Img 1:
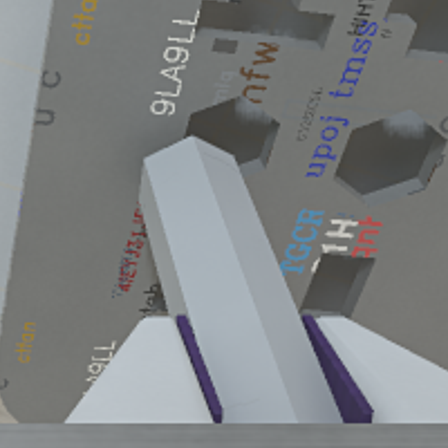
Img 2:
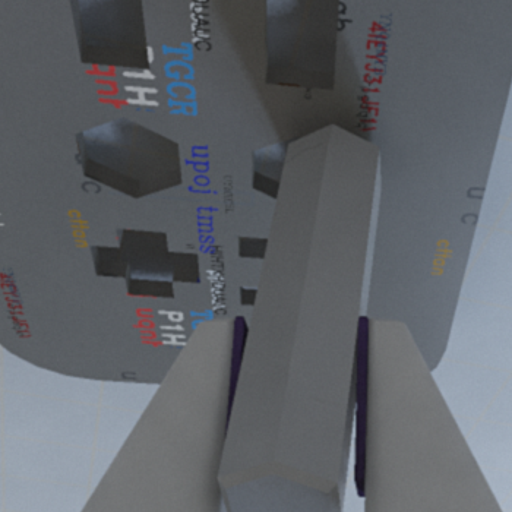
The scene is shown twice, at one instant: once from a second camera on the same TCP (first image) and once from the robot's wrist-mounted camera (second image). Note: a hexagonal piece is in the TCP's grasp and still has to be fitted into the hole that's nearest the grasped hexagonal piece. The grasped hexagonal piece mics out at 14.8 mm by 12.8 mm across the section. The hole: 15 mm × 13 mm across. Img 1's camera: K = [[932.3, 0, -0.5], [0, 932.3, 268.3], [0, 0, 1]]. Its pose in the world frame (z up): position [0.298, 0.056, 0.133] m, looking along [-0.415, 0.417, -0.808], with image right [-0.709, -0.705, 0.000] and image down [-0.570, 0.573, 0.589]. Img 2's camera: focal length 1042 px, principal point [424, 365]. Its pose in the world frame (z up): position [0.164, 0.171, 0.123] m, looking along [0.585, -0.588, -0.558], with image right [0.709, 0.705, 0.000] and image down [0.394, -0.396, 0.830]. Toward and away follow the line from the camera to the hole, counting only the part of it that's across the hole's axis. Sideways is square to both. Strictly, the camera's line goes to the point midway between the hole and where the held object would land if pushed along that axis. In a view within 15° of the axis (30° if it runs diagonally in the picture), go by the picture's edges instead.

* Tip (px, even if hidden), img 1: [183, 174]
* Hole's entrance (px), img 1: [228, 142]
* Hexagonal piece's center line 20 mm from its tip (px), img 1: [214, 266]
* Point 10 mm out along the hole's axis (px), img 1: [243, 177]
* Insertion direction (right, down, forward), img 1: [0.00, -0.59, 0.81]
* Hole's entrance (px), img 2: [296, 174]
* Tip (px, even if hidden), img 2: [336, 161]
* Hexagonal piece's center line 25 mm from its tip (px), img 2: [315, 288]
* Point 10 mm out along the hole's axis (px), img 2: [292, 225]
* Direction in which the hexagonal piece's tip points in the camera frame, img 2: [0.05, -0.77, 0.64]
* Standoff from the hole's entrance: 2 mm
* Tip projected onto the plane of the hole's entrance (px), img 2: [336, 152]
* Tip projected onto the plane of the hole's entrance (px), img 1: [181, 168]
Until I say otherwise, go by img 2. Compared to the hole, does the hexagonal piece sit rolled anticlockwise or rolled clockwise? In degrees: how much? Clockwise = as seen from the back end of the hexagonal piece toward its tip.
7° anticlockwise
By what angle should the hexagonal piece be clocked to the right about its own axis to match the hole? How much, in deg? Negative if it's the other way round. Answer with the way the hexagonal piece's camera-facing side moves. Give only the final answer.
7
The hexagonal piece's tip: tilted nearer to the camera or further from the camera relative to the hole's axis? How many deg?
5° further
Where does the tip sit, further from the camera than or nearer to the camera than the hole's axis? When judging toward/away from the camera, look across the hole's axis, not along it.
Nearer
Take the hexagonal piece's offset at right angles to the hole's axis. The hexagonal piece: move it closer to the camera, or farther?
Farther
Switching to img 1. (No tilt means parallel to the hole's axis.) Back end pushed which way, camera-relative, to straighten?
Toward the camera.
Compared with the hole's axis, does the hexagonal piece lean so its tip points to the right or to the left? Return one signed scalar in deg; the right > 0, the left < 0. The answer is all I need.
0
